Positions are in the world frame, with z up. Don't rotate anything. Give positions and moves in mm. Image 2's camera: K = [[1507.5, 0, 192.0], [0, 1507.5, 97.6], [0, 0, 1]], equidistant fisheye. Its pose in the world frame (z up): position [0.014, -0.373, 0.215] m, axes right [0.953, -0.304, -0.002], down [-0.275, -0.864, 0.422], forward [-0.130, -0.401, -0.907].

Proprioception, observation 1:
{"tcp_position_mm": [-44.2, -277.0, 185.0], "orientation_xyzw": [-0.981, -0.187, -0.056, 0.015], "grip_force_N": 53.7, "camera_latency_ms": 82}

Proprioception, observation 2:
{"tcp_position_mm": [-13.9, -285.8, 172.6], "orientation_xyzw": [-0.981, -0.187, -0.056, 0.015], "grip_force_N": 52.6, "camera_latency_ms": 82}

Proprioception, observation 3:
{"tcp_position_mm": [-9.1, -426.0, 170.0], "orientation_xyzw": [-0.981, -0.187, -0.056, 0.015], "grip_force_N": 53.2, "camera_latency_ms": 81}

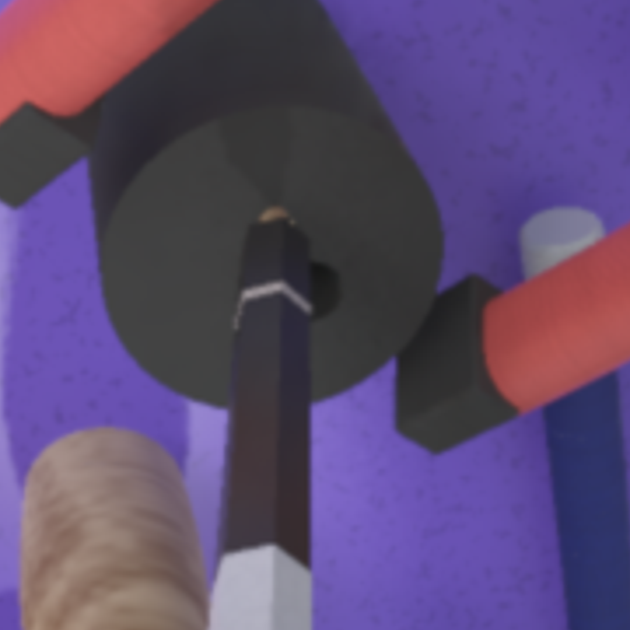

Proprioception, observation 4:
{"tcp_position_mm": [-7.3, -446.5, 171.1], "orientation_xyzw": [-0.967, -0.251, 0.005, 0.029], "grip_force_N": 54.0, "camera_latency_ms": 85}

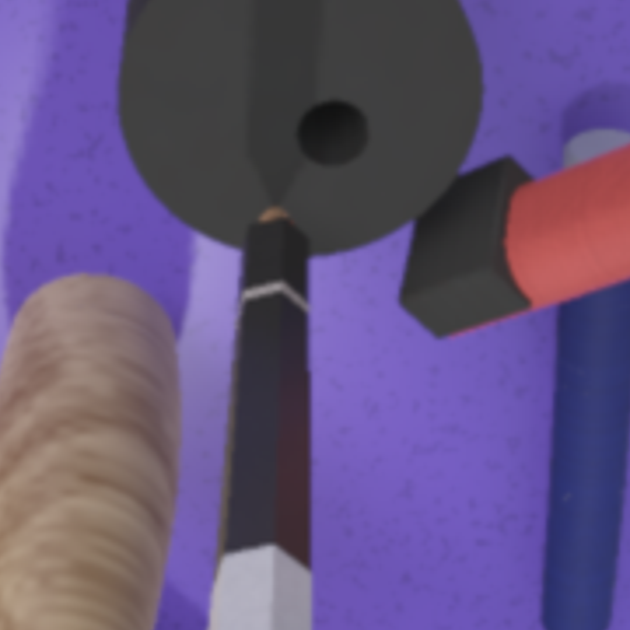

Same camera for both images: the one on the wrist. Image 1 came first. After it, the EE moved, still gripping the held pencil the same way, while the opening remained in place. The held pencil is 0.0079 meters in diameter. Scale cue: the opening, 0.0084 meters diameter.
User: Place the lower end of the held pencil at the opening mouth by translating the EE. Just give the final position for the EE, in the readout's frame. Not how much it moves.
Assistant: [1.5, -439.4, 170.9]
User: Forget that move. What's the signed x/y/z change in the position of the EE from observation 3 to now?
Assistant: [1.8, -20.5, 1.1]
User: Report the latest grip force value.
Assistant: 54.0 N
